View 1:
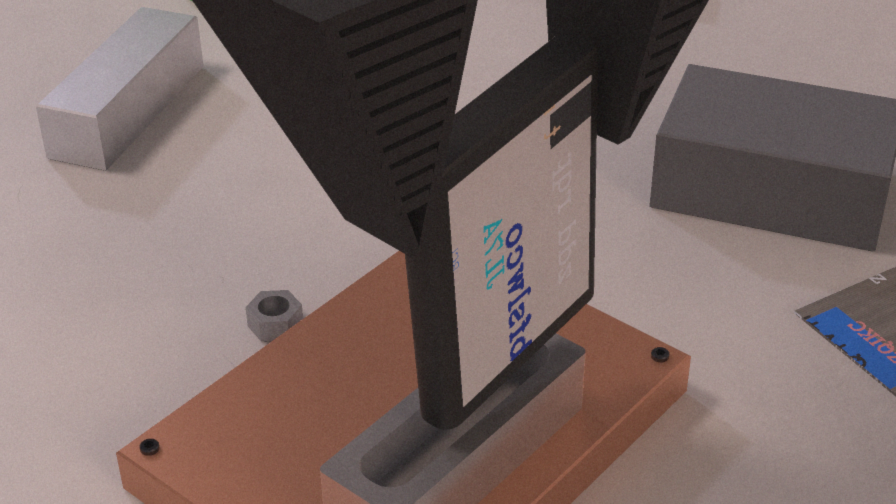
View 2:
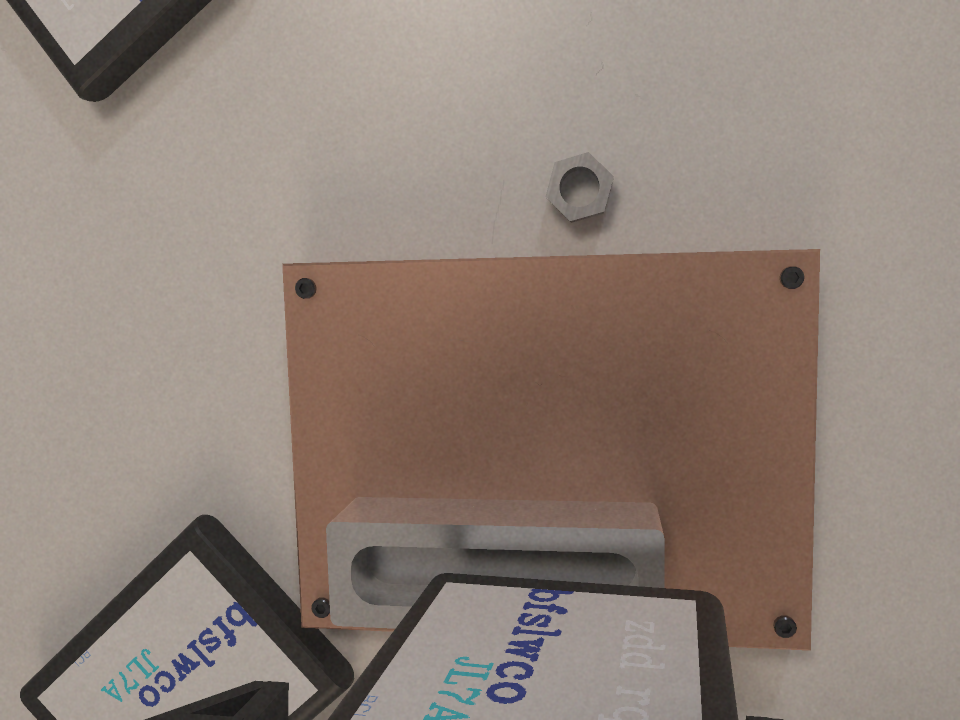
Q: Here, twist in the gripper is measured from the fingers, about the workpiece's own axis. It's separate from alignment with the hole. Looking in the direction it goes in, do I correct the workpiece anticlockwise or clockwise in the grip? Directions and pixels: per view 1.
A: clockwise

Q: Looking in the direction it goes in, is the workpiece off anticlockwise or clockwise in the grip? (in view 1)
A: anticlockwise

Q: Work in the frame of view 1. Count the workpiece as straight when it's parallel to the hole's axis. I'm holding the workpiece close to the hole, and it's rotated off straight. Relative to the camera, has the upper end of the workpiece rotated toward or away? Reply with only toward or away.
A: toward

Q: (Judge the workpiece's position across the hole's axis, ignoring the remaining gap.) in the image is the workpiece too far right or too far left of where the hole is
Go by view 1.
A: too far right

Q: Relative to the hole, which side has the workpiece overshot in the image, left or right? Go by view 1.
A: Right

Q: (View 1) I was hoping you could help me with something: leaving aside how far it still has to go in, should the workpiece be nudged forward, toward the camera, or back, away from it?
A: forward

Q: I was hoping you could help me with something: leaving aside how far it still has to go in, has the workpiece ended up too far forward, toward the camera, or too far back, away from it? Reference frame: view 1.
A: back

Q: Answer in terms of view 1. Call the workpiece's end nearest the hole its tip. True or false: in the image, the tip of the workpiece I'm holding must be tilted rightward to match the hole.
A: False

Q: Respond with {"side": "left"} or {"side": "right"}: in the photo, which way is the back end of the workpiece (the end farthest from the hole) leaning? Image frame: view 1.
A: {"side": "left"}
